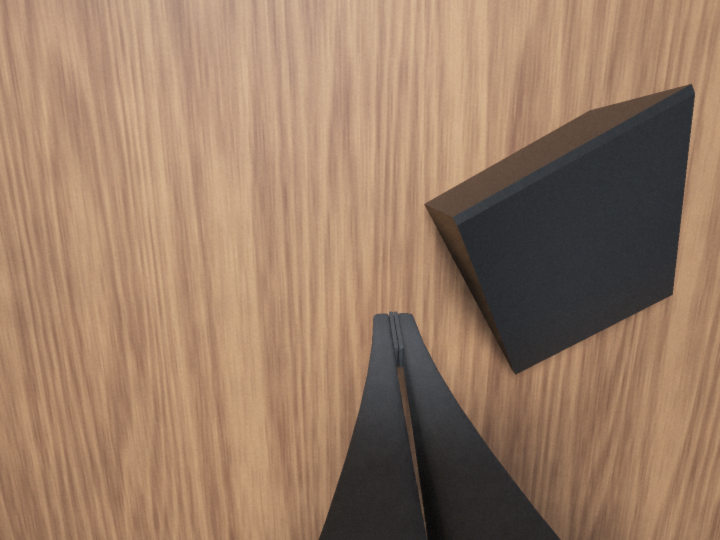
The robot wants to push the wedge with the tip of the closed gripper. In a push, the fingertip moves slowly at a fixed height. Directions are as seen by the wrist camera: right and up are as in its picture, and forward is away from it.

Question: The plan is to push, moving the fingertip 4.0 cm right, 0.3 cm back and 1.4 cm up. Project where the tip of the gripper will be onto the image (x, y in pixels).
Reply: (544, 267)

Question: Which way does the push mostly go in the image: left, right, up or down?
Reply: right

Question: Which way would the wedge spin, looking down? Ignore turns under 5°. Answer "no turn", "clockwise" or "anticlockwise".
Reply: anticlockwise
